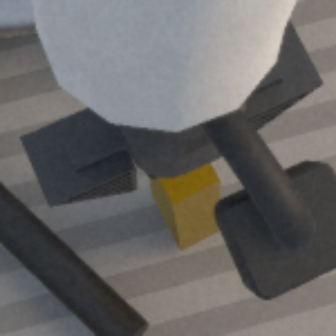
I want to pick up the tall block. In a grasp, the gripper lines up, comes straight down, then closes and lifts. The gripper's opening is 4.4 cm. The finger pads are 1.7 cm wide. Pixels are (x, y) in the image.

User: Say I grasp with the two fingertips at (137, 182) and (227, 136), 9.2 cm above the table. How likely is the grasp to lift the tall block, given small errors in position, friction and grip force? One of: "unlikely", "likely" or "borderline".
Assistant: borderline
